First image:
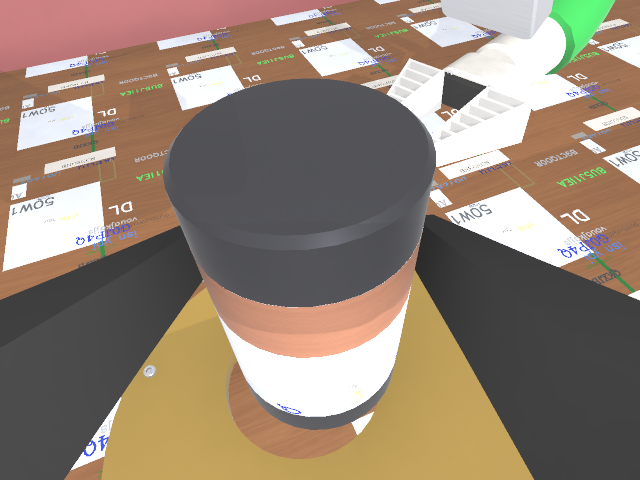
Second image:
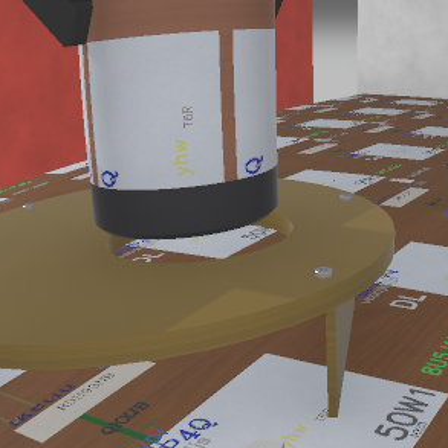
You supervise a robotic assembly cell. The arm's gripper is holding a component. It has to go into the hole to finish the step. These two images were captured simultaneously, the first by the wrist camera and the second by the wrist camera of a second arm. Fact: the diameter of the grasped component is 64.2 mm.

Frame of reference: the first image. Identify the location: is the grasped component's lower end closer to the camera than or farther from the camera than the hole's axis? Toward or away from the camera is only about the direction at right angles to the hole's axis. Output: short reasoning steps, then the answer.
The first image: lower end at (318, 353), hole at (303, 374)
The second image: lower end at (186, 213), hole at (199, 231)
Let g be the gap along the axis, d the offset away from the first image's camera, and s the offset to the right in the first image
s ≈ 7.8 mm
In the first image it looks 7.2 mm out along the axis: 0.41 g + 0.91 d - 0.05 s = 7.2
In the second image it looks 6.8 mm out along the axis: 0.96 g - 0.23 d - 0.16 s = 6.8
Solving: g = 9.4 mm, d = 4.1 mm
Answer: Farther

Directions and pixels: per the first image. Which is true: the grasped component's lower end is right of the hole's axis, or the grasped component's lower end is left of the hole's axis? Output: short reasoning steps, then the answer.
Lower end at (318, 353), hole at (303, 374)
Gap along the axis ≈ 9.4 mm
Pushed straight in, it lands at (319, 362)
Its miss has a component of 17.7 px right
Scale that way ≈ 2.26 px/mm
Offset = 17.7 / 2.26 = 7.8 mm
Answer: Right

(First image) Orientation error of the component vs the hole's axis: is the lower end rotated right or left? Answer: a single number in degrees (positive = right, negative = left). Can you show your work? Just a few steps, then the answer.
Lower end at (318, 353)
50 mm back along its center line: (312, 285)
If it were straight, that would be at (312, 285)
The difference has a component of 0.4 px left
At about 2.93 px/mm, that's 0.4 / 2.93 = 0.1 mm
Its back end leans asin(0.1 / 50) = 0° that way
Answer: 0

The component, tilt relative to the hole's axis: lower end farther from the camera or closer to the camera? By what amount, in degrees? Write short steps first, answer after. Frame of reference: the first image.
If it were straight, the component would be seen about 26° from end-on
It's seen about 27° from end-on
Its back end leans 27 - 26 = 1° farther from the camera, so its lower end points closer to the camera
Answer: Closer, 1°
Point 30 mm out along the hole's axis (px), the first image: (297, 341)
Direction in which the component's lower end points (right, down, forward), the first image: [0.04, 0.66, 0.75]
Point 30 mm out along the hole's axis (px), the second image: (193, 150)
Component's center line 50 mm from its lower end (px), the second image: (177, 69)
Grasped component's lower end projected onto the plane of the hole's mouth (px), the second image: (188, 238)
